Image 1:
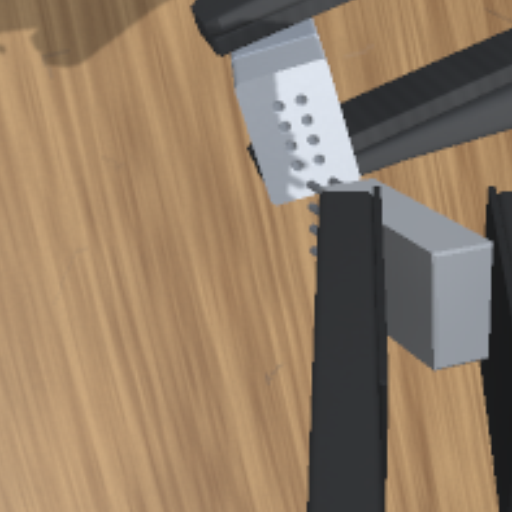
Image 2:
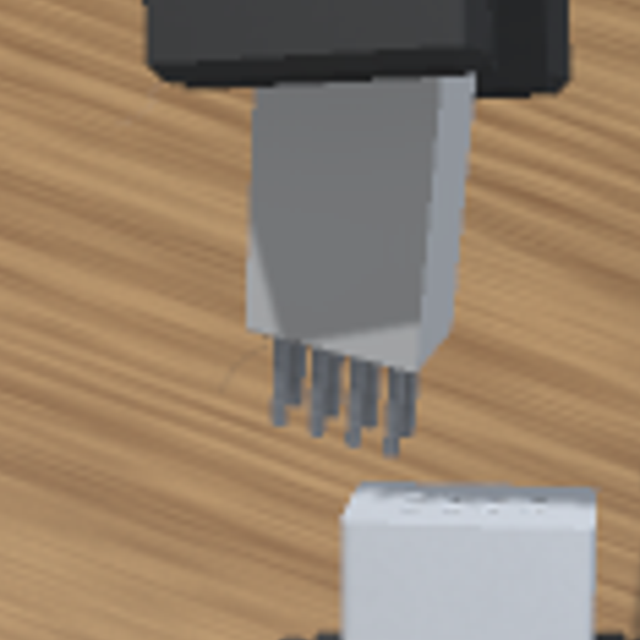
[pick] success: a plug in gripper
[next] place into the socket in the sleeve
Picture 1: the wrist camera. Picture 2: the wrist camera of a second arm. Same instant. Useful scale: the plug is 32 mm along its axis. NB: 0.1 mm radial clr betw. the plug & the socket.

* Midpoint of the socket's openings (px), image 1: x=298, y=133
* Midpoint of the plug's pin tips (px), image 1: x=323, y=215
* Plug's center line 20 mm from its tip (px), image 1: x=402, y=267
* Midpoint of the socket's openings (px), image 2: x=473, y=504
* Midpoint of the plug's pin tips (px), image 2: x=342, y=428
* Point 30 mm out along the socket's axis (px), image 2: x=479, y=20
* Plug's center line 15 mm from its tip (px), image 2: x=356, y=213
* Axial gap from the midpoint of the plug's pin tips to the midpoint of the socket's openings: 4.7 mm
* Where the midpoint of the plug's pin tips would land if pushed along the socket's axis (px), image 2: x=342, y=500
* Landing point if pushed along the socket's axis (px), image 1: x=318, y=197
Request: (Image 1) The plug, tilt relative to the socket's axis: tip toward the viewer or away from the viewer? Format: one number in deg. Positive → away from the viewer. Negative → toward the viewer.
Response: 7
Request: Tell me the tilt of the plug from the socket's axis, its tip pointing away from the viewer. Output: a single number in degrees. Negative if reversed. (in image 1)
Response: 7
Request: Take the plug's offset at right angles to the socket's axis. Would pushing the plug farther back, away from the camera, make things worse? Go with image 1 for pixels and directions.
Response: Yes
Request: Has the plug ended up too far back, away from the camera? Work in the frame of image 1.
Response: Yes
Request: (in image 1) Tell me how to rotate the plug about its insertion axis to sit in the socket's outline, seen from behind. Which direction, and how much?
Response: Counterclockwise, 15 degrees
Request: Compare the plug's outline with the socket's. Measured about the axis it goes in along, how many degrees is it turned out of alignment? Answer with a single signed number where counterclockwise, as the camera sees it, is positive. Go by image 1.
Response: -15 degrees
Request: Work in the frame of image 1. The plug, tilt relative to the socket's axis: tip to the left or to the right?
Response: Left
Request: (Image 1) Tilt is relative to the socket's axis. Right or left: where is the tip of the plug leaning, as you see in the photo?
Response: left
